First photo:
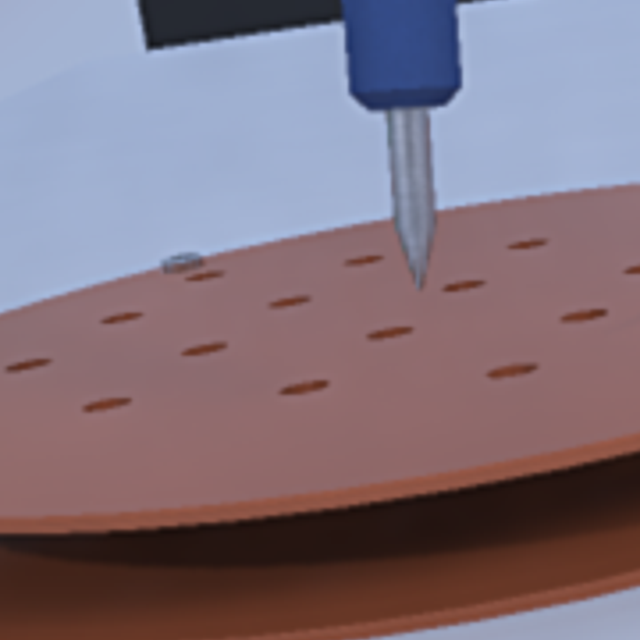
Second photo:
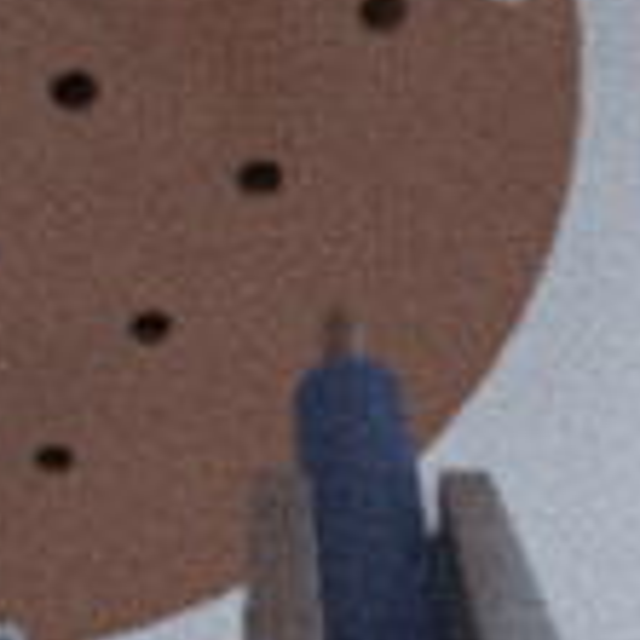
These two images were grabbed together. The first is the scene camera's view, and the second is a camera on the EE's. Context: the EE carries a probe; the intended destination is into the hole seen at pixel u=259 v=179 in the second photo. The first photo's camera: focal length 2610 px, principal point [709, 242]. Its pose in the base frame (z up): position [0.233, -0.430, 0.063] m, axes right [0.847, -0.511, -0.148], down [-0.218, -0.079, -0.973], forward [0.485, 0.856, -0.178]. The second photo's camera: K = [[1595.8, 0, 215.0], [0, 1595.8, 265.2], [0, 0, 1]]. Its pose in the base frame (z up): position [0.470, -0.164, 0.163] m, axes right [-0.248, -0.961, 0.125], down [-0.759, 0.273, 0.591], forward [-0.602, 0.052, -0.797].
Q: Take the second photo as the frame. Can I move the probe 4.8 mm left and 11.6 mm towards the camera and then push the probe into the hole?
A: Not yet. Swing the probe's rear end 5 degrees right and 8 degrees away from the camera, pivoting on its tip. Then make that move, and push it straight in.

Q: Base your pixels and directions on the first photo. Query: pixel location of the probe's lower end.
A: [420, 289]

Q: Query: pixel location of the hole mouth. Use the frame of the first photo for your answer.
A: [512, 370]

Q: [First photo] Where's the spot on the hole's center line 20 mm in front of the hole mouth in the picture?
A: [483, 201]

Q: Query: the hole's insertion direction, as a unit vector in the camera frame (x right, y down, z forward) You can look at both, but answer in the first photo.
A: [0.15, 0.97, 0.18]

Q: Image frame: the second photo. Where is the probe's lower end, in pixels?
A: [335, 301]

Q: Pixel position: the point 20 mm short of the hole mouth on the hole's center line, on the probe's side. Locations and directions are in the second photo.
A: [285, 275]

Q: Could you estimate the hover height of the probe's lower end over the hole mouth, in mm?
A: 12.9 mm

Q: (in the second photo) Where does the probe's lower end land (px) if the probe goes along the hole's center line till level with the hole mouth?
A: [316, 240]

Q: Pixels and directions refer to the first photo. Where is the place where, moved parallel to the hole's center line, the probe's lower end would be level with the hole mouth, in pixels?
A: [439, 401]

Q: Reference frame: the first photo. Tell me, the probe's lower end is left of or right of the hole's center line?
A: Left

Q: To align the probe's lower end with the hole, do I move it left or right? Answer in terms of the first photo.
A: Right

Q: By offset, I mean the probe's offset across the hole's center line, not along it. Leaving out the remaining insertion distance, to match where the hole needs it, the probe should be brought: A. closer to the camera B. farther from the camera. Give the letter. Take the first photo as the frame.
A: B
